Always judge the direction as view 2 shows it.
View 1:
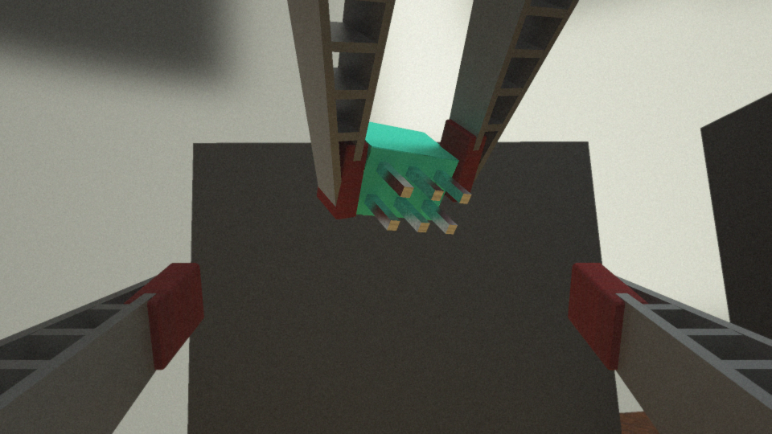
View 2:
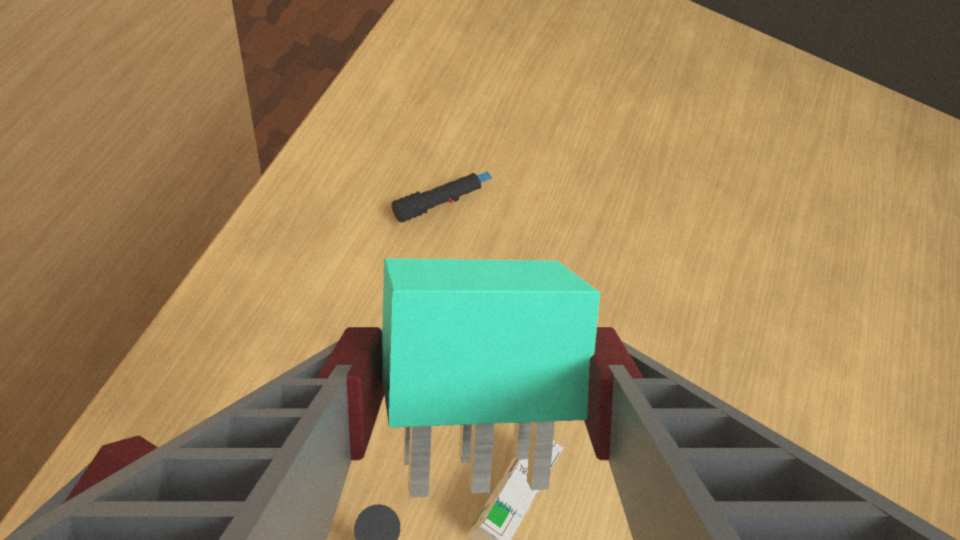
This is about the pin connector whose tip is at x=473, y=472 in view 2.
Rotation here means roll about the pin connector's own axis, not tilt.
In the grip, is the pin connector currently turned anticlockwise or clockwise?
Anticlockwise

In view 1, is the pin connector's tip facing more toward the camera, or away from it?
Toward
